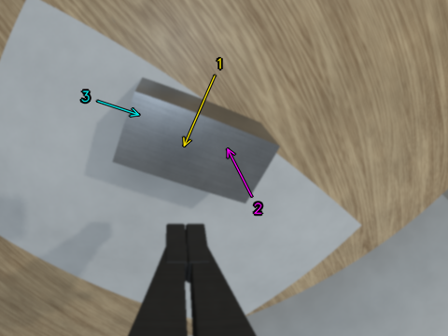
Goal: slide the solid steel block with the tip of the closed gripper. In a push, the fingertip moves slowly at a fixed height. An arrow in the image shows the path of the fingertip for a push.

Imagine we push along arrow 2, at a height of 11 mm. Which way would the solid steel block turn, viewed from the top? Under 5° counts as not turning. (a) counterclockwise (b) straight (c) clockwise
a
